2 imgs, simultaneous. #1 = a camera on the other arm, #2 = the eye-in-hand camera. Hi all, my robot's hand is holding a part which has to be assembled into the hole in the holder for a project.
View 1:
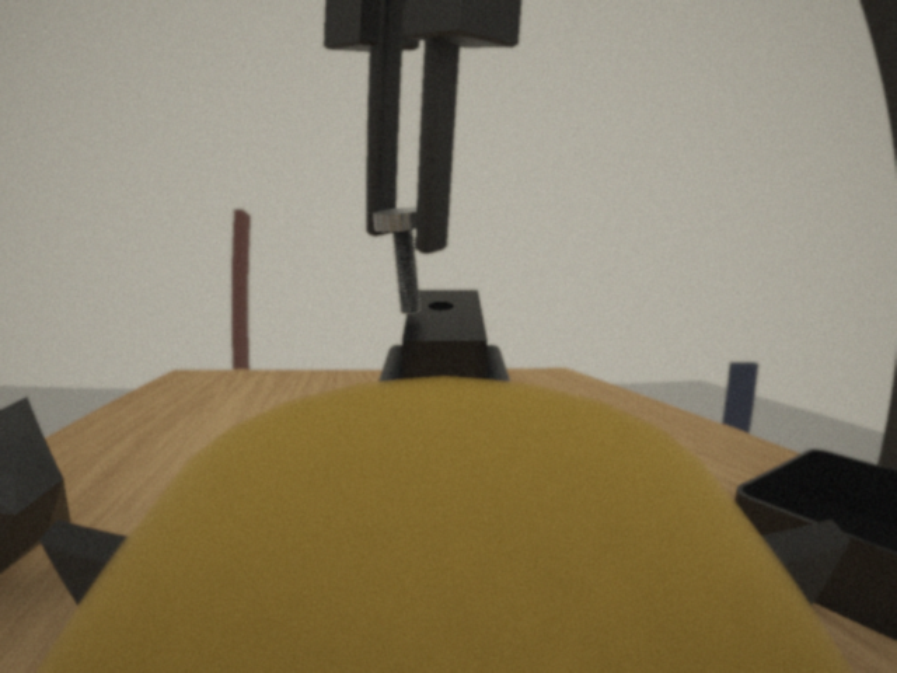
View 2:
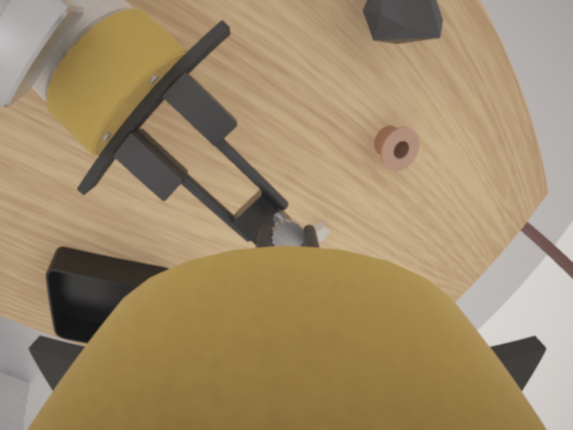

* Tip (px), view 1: (410, 311)
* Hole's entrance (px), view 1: (440, 305)
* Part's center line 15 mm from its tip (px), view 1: (405, 257)
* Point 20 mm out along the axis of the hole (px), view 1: (440, 238)
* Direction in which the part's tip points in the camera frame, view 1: [0.07, 0.91, 0.40]
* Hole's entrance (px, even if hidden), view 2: (278, 237)
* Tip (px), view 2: (278, 217)
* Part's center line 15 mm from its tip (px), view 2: (283, 227)
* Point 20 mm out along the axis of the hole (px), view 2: (280, 253)
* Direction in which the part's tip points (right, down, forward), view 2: [-0.17, -0.33, 0.93]
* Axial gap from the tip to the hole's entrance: 1.9 mm
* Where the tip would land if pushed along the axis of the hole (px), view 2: (278, 216)
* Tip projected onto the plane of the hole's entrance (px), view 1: (410, 317)
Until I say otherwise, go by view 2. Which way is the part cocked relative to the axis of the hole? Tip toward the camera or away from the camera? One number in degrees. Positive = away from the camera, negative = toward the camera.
-1
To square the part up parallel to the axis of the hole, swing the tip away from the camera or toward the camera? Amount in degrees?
Away, 1°
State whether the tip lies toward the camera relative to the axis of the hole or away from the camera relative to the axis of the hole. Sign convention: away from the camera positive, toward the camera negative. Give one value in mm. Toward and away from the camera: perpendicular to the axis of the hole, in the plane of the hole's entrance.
-11.6
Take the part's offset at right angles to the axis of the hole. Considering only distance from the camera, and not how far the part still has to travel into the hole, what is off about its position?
It is too close to the camera
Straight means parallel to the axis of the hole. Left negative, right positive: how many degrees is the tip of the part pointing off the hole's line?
-6°
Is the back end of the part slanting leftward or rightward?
It slants rightward.
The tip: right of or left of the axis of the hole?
Right
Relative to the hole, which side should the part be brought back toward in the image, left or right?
Left
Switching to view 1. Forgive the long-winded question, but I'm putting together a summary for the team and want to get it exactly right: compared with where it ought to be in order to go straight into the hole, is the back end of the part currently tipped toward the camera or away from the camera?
Away
